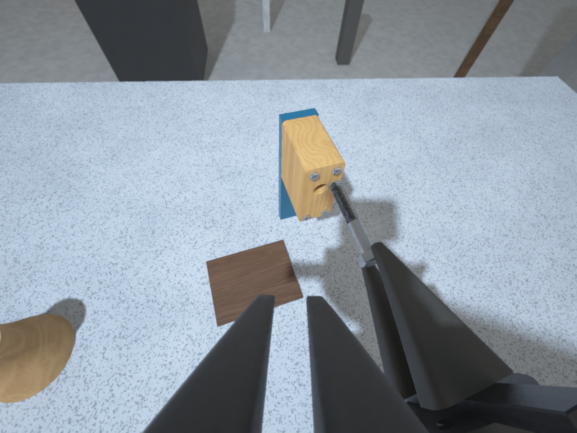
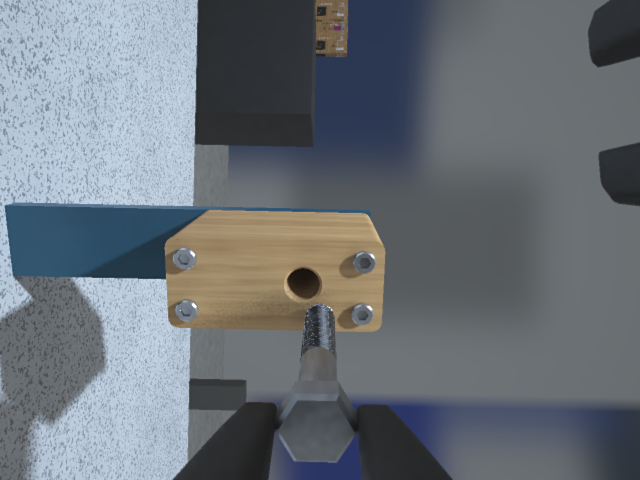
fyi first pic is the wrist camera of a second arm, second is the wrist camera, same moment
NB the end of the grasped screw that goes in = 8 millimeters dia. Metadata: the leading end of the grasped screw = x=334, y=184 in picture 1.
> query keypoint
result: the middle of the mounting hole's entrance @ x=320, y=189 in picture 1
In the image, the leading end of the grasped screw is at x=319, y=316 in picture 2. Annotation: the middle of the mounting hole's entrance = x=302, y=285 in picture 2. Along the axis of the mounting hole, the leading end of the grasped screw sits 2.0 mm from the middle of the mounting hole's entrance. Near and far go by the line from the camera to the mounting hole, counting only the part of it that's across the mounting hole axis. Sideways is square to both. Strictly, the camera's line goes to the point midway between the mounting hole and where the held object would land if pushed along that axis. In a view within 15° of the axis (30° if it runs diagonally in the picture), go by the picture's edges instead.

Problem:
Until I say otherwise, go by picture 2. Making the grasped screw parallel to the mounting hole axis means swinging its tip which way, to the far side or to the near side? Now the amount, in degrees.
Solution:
Near side, 1.4°

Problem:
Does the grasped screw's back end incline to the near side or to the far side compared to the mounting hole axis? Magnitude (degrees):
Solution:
Near side, 1.4°

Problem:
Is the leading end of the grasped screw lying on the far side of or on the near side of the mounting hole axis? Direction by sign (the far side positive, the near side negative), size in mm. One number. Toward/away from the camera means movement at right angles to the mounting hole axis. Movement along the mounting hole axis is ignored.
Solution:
8.0

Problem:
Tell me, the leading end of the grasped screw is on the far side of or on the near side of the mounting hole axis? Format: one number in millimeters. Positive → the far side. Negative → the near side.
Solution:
8.0

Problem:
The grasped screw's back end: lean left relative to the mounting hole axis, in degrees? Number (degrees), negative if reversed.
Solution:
0.3
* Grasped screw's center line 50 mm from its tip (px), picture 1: x=370, y=255
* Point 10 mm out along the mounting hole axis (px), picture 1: x=326, y=201
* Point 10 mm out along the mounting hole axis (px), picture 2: x=301, y=297
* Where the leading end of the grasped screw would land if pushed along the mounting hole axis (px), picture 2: x=319, y=314
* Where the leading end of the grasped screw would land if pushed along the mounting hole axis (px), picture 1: x=333, y=181

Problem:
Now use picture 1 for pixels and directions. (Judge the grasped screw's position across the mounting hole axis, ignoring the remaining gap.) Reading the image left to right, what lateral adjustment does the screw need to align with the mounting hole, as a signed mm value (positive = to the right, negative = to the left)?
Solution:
-9.5 mm
